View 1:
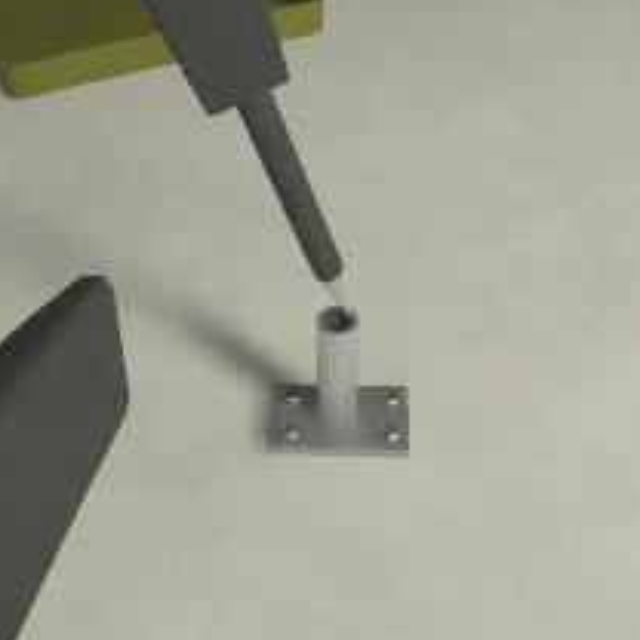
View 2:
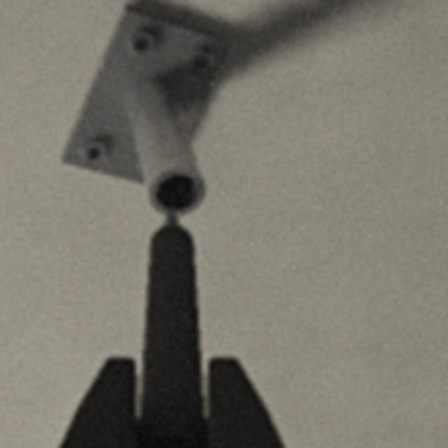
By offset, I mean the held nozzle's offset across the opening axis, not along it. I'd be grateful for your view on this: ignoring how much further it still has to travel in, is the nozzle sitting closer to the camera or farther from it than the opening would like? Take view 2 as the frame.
farther
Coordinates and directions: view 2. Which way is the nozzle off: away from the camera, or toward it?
away
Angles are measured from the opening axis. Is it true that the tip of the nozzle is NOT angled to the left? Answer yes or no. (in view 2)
yes
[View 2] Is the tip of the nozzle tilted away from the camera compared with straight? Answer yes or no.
yes
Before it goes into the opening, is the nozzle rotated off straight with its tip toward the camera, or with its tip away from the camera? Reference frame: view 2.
It's rotated with its tip away from the camera.
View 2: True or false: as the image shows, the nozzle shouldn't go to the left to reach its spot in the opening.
True
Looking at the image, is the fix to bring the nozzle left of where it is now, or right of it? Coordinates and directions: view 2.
The fix is to bring it right.
